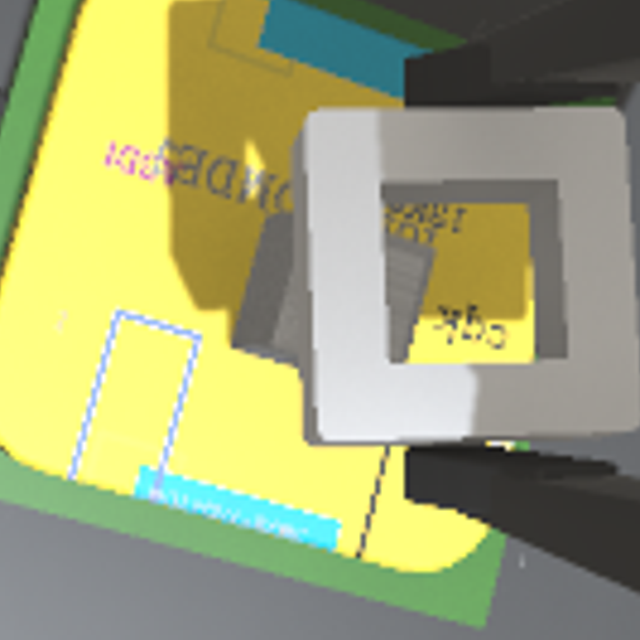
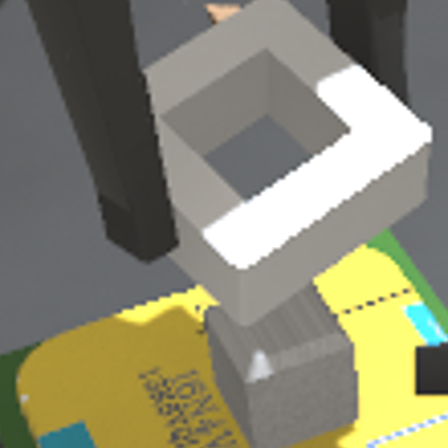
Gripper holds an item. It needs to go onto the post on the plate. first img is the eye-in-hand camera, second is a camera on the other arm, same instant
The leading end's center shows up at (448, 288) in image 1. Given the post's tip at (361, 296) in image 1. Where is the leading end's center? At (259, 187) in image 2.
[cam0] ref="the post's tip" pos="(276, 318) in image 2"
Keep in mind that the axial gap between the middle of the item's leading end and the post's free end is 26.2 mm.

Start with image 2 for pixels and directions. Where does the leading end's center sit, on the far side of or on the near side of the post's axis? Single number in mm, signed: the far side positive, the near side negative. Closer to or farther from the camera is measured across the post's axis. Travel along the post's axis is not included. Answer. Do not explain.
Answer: +0.4
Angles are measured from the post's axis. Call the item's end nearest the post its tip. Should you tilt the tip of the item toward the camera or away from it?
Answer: toward
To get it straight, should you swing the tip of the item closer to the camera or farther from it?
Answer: closer
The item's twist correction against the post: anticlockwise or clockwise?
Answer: The twist correction is clockwise.
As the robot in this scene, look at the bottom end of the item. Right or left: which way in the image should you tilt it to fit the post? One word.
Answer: right
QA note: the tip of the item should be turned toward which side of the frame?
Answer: Right
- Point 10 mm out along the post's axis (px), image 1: (391, 293)
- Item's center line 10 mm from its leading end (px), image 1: (465, 276)
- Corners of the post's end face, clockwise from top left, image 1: (324, 224), (425, 258), (397, 367), (294, 335)
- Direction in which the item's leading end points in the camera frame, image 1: [-0.14, 0.14, 0.98]
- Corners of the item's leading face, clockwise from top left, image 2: (89, 176), (273, 56), (429, 198), (243, 331)
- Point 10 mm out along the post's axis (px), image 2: (270, 271)
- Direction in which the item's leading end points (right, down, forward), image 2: [-0.03, 0.48, 0.88]
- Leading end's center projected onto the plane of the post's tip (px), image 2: (276, 316)
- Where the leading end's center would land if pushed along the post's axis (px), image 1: (363, 297)
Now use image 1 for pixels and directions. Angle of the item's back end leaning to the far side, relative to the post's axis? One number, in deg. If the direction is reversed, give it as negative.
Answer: -13.1
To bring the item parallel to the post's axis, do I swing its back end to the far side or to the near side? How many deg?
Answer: 13.1° to the far side
